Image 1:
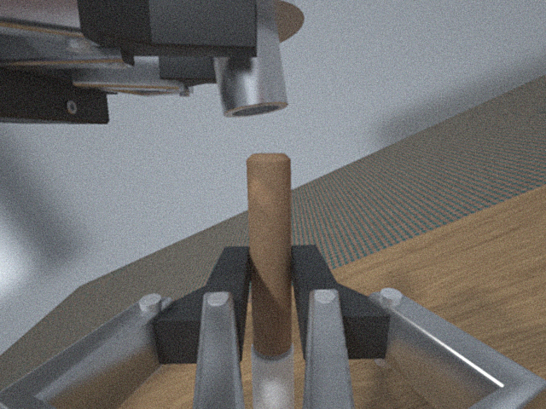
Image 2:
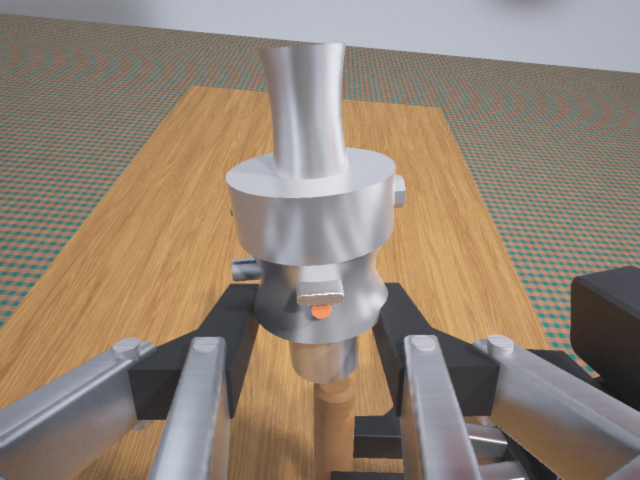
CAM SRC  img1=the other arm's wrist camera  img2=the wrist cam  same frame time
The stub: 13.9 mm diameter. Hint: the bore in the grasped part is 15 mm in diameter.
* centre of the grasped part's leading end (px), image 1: (255, 111)
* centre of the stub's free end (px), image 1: (268, 153)
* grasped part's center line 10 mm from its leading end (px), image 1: (250, 77)
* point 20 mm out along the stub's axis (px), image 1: (267, 84)
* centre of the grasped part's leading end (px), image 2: (324, 356)
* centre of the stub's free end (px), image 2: (334, 382)
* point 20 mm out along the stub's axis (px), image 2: (335, 329)
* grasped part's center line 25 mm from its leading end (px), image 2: (319, 289)
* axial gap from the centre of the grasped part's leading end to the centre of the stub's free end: 13.0 mm
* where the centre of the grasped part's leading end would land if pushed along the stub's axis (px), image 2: (324, 390)
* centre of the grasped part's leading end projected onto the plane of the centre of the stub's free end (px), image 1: (257, 153)
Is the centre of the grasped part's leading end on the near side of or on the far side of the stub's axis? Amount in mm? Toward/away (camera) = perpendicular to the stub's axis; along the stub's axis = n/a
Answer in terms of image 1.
3.5 mm to the far side
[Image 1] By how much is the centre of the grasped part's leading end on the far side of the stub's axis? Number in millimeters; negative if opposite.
3.5
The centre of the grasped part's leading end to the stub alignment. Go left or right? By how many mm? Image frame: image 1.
3.6 mm right
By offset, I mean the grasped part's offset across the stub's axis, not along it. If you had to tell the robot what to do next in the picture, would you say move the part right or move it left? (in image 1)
I'd say move it right.
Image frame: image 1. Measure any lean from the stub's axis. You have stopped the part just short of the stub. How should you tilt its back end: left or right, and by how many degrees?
Right, 8°
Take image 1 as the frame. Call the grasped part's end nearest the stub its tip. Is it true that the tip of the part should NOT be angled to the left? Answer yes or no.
no
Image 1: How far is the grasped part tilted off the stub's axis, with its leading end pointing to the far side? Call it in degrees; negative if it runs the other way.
-4
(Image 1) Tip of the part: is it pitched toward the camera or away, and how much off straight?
Toward, 4°
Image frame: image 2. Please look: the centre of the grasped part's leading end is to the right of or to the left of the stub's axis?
left
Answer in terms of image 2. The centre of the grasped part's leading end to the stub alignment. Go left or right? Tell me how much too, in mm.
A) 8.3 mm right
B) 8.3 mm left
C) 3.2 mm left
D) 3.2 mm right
D
